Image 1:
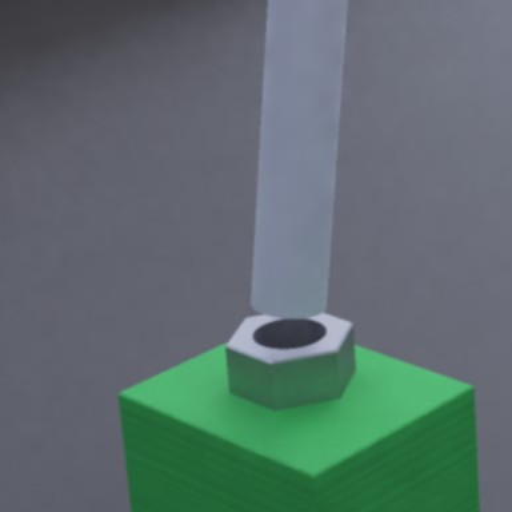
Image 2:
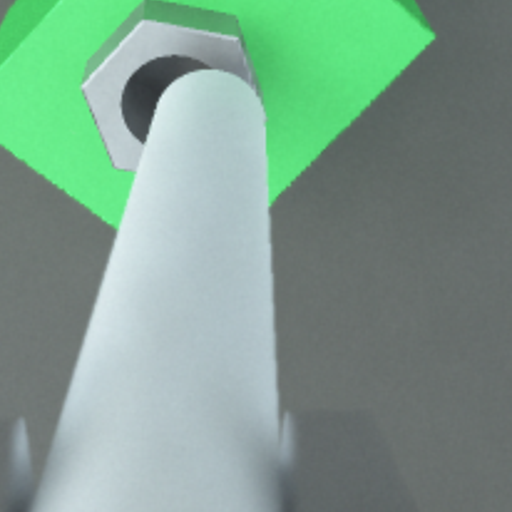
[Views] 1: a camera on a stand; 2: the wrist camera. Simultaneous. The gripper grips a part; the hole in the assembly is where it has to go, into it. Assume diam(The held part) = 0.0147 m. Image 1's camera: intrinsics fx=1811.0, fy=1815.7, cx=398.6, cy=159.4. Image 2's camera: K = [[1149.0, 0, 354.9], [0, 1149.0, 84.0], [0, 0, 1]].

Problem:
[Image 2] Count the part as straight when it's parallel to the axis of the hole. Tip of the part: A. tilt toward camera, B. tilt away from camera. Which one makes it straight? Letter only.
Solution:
A
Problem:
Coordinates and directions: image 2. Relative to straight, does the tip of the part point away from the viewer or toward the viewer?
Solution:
away
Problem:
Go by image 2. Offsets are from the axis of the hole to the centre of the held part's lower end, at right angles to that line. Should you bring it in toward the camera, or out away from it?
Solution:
Out away from it
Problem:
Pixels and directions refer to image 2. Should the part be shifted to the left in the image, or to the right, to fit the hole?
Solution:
It should be shifted to the left.
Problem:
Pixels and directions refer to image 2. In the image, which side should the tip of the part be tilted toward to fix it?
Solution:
Left
